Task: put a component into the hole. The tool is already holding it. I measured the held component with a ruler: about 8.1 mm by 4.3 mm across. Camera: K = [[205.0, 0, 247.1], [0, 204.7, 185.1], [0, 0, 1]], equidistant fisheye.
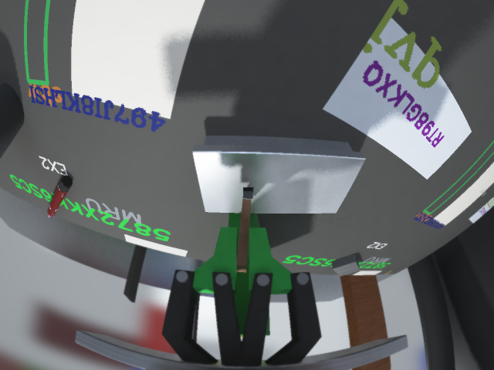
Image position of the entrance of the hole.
(248, 193)

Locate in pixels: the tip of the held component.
(246, 204)

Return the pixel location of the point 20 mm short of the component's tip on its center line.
(243, 238)

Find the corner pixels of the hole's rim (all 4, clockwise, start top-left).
(243, 187), (253, 187), (252, 198), (242, 198)

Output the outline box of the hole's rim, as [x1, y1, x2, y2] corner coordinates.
[242, 187, 253, 198]

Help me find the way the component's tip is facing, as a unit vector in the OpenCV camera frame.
[0.06, -0.73, 0.68]

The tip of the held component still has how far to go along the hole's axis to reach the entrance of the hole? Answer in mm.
6.0 mm

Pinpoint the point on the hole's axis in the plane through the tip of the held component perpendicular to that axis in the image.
(248, 202)

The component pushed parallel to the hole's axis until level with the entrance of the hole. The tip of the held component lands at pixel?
(246, 194)

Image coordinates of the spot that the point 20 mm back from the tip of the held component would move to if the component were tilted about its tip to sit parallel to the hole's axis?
(246, 238)

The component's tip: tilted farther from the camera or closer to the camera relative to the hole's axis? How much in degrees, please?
0°

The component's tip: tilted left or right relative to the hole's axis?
Right

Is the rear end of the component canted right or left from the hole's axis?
Left

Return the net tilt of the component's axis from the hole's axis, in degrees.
4

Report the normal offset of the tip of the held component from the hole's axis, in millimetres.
1.6
